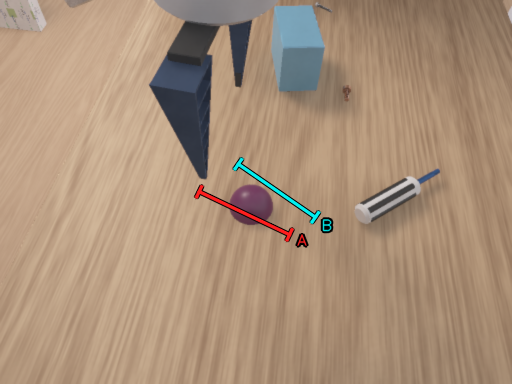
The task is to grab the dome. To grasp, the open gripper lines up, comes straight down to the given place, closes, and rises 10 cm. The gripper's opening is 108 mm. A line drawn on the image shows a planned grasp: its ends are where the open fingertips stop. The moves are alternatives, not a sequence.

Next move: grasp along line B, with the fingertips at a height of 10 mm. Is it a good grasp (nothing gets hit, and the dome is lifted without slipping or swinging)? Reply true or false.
false

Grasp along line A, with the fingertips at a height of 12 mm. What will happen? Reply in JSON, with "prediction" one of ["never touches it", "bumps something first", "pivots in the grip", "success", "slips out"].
{"prediction": "slips out"}
